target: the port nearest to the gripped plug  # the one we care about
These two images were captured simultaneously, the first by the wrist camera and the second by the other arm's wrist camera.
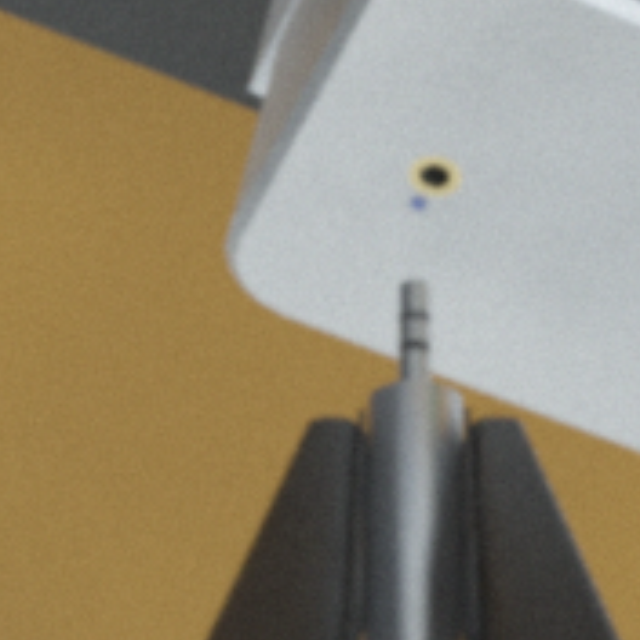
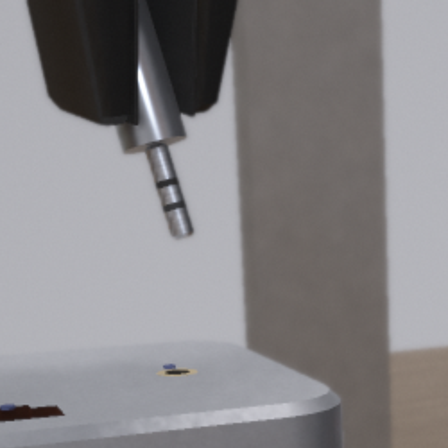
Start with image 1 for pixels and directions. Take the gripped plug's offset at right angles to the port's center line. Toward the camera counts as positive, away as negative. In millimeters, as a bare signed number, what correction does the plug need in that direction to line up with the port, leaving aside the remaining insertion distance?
-3.3
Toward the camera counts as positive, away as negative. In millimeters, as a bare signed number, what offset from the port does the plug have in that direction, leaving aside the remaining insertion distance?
3.3
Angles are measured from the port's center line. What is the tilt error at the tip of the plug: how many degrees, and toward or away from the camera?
13.6° toward the camera
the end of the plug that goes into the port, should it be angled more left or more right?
right
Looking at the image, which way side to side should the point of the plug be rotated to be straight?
Right
